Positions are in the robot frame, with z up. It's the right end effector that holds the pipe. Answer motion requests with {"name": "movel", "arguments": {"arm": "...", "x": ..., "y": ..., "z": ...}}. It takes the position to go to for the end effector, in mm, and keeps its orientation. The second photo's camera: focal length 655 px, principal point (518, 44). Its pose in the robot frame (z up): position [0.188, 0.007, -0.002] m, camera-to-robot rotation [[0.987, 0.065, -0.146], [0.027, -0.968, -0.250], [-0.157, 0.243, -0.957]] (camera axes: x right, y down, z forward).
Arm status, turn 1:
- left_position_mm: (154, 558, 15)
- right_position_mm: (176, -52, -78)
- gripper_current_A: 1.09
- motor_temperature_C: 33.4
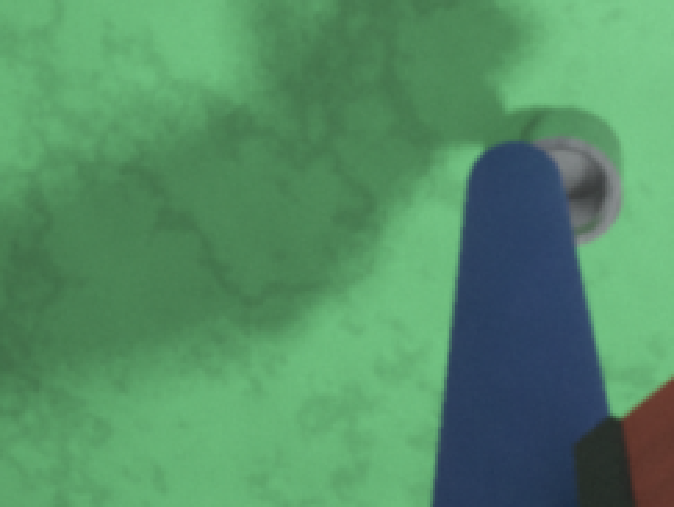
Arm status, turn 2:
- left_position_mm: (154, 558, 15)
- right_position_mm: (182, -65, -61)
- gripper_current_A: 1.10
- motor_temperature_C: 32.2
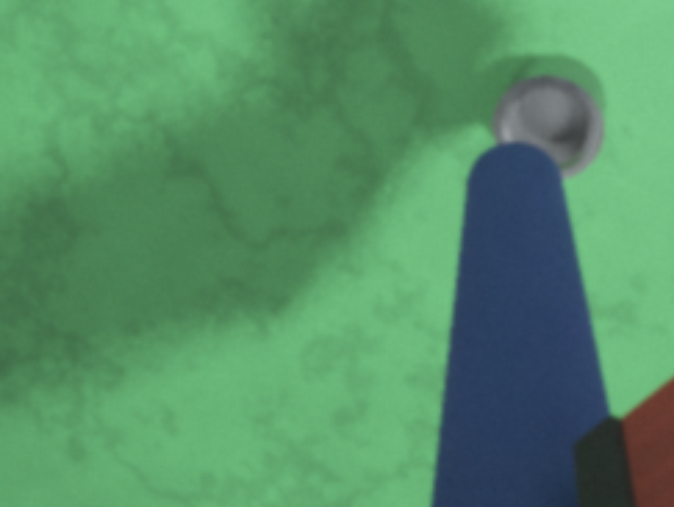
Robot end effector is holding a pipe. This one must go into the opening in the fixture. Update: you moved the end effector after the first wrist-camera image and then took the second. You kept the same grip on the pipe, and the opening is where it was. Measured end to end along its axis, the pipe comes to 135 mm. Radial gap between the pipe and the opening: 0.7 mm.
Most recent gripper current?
1.10 A

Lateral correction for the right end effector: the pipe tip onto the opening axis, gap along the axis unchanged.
{"name": "movel", "arguments": {"arm": "right", "x": 185, "y": -67, "z": -61}}

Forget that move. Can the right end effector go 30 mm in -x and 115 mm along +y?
{"name": "movel", "arguments": {"arm": "right", "x": 152, "y": 50, "z": -61}}
